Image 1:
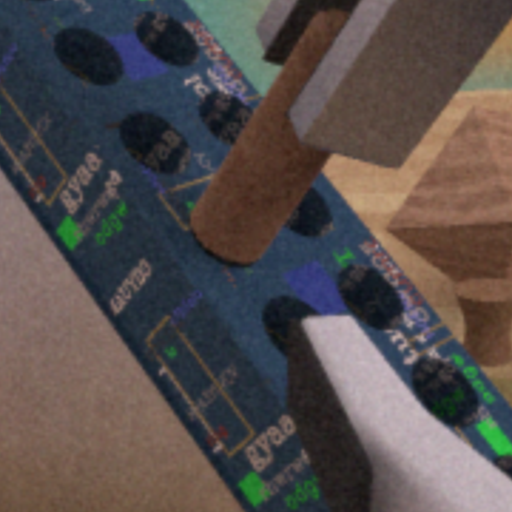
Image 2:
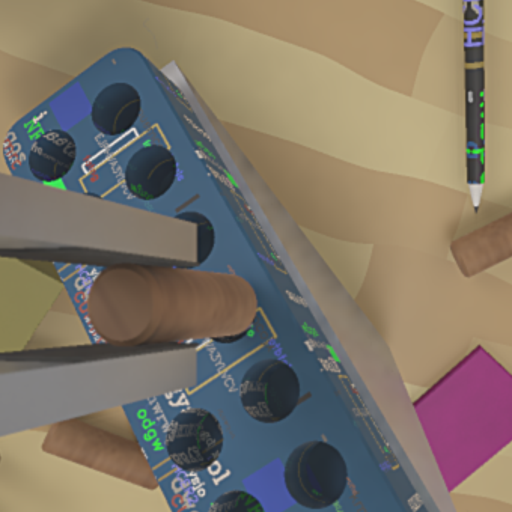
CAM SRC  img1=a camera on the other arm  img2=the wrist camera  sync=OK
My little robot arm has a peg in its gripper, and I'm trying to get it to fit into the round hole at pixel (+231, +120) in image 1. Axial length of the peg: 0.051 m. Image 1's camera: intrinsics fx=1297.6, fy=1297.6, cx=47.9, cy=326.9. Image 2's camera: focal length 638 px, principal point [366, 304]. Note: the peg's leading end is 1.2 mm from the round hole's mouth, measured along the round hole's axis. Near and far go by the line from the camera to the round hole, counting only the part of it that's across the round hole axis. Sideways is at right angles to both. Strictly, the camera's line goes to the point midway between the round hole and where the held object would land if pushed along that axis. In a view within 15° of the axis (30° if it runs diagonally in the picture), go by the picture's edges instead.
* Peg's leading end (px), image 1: [224, 237]
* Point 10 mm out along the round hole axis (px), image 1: [255, 90]
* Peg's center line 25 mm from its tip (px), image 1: [285, 144]
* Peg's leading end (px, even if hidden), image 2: [229, 304]
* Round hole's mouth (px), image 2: [194, 439]
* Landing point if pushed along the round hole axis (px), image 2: [231, 305]
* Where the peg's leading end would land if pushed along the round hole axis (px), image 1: [221, 240]

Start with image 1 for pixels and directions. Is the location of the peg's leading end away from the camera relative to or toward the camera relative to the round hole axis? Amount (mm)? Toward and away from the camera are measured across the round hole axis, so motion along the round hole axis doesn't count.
Toward, 35 mm

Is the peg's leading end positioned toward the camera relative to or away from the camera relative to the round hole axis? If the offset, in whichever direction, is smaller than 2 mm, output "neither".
Toward

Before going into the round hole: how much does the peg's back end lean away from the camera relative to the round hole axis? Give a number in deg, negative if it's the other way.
6

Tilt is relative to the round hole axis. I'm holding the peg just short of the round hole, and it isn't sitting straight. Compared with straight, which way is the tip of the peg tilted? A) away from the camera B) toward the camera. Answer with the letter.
B

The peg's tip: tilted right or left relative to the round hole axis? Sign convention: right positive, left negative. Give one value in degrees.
6
